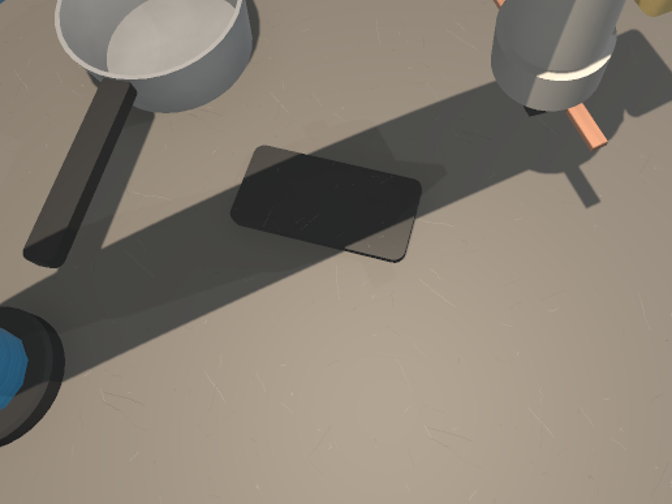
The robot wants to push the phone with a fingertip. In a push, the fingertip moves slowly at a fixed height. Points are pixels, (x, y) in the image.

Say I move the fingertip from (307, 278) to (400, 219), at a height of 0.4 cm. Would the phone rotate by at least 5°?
Yes.

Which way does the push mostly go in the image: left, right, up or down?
right
